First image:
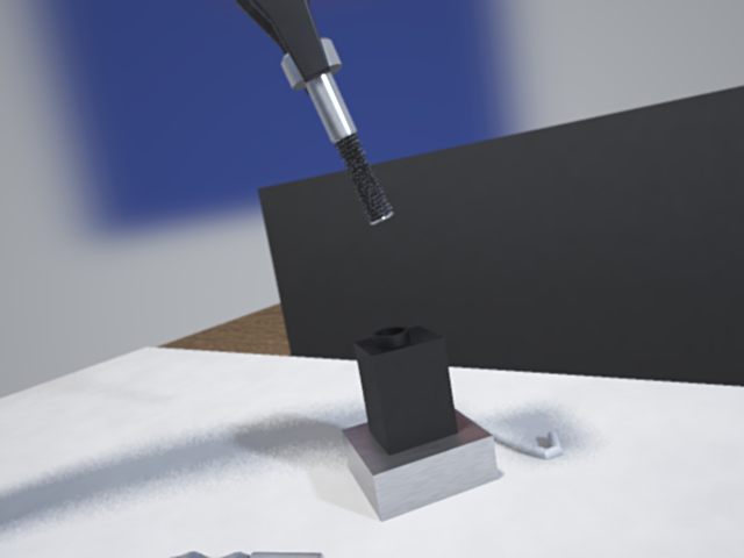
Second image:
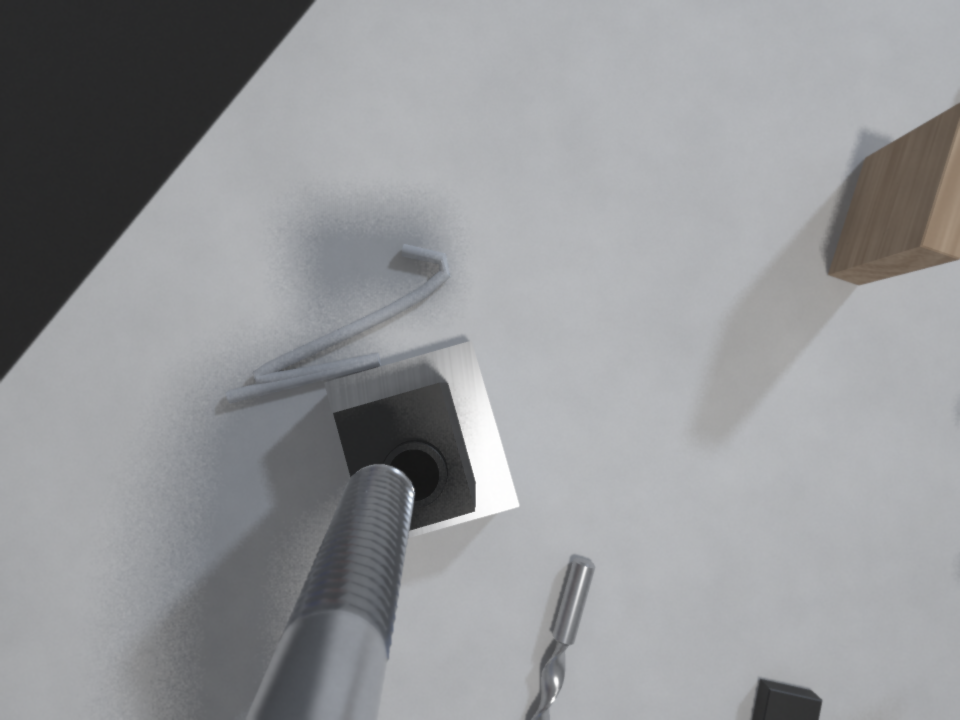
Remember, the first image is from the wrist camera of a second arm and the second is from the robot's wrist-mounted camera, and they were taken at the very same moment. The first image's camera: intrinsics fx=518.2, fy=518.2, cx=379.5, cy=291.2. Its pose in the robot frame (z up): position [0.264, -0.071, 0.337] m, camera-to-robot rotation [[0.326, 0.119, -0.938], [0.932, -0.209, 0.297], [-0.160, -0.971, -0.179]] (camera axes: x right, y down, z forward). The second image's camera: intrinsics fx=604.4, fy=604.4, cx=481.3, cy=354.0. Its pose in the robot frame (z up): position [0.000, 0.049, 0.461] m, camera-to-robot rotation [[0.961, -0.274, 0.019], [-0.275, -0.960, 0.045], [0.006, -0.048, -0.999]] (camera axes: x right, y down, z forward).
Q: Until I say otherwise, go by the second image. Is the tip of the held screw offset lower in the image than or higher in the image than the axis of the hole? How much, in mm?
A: Higher, 5.8 mm
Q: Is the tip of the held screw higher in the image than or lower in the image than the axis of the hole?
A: Higher
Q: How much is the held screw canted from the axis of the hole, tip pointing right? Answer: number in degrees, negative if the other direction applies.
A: -1
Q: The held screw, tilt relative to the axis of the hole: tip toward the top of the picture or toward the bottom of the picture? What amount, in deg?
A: Up, 16 degrees
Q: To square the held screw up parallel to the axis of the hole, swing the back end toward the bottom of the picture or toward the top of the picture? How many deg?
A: Up, 16 degrees
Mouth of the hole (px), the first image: (390, 331)
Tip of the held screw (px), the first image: (382, 219)
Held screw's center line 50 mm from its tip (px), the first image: (345, 139)
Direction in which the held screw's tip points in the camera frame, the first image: [0.42, 0.88, 0.20]
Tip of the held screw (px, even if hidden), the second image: (380, 495)
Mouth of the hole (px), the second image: (413, 475)
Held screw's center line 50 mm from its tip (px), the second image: (334, 651)
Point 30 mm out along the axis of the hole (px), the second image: (402, 491)
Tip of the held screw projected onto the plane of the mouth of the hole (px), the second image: (413, 457)
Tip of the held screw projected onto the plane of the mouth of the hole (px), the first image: (399, 329)
